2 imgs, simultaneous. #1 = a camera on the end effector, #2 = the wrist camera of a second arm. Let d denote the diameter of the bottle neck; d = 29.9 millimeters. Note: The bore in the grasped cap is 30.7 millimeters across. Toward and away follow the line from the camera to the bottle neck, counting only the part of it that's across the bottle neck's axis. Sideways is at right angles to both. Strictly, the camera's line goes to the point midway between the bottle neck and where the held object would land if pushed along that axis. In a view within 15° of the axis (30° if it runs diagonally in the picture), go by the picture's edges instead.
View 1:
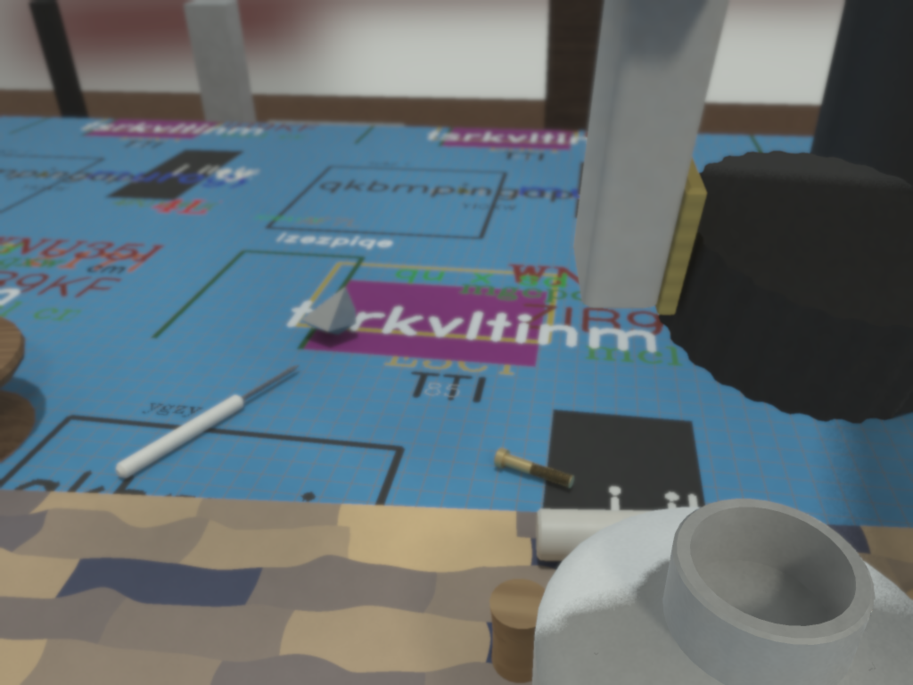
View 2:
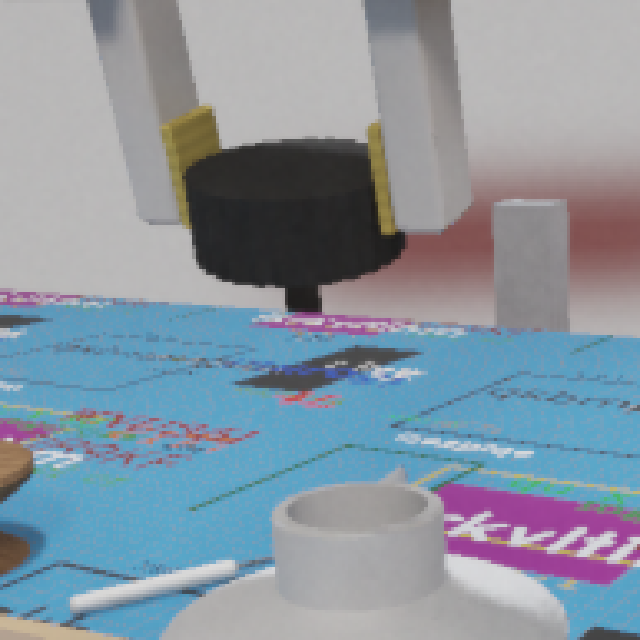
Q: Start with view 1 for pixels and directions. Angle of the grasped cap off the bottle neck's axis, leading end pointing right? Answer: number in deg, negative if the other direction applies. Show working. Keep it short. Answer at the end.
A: Leading end at (792, 318)
10 mm back along its center line: (823, 254)
If it were straight, that would be at (809, 244)
The difference has a component of 16.3 px right
At about 9.3 px/mm, that's 16.3 / 9.3 = 1.8 mm
Its top leans asin(1.8 / 10) = 10° that way, so its leading end points left
=> -10

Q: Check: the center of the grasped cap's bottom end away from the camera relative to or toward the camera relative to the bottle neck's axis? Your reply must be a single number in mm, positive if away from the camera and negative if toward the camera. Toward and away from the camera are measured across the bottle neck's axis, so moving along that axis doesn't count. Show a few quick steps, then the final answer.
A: View 1: leading end at (792, 318), bottle neck at (770, 561)
View 2: leading end at (301, 249), bottle neck at (357, 506)
Let g be the gap along the axis, d the offset away from view 1's camera, and s the offset to the right in view 1
s ≈ -5.1 mm
In view 1 it looks 29.4 mm out along the axis: 0.73 g + 0.69 d + 0.02 s = 29.4
In view 2 it looks -6.5 mm across the axis (right is positive): 0.83 d + 0.56 s = -6.5
Solving: g = 44.6 mm, d = -4.4 mm
=> -4.4

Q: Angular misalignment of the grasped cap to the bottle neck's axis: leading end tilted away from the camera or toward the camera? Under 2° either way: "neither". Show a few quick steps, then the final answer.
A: If it were straight, the grasped cap would be seen about 63° from end-on
It's seen about 55° from end-on
Its top leans 63 - 55 = 8° toward the camera, so its leading end points away from the camera
=> Away

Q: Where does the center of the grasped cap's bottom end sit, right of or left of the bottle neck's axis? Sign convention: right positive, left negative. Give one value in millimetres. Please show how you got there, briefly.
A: Leading end at (792, 318), bottle neck at (770, 561)
Gap along the axis ≈ 44.7 mm
Pushed straight on, it lands at (732, 568)
Its miss has a component of 35.4 px left
Scale that way ≈ 7.0 px/mm
Offset = 35.4 / 7.0 = 5.1 mm
=> -5.1

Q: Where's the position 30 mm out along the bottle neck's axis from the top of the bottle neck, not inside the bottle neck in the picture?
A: (813, 406)

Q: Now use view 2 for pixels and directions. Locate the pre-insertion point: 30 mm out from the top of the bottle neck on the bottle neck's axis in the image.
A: (346, 336)

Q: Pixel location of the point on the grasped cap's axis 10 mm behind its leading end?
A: (295, 190)

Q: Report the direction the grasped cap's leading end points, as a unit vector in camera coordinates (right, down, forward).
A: [0.02, 0.87, 0.49]

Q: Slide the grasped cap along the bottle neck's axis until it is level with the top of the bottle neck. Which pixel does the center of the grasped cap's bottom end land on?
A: (320, 505)
